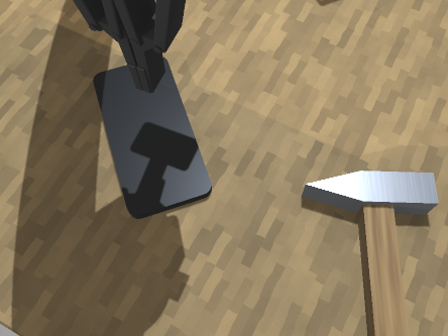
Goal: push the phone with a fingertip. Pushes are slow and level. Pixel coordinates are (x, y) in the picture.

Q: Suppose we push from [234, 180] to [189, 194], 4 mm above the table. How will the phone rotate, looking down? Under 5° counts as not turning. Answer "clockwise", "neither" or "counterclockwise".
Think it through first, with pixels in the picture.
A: In the picture, it goes mostly left.
The center of mass is at [149, 131].
The push's line passes below the center of mass.
Pushing left, below the center of mass, turns it clockwise.
Answer: clockwise
